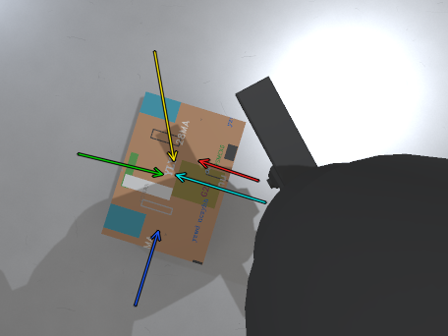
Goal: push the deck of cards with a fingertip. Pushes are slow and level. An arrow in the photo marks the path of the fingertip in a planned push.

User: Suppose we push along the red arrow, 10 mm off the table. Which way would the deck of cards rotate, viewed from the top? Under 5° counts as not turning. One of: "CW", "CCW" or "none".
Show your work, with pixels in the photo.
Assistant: The push goes from (258, 180) to (200, 161).
In the photo, it goes mostly left.
The center of mass is at (176, 175).
The push's line passes above the center of mass.
Pushing left, above the center of mass, turns it counterclockwise.
Answer: CCW
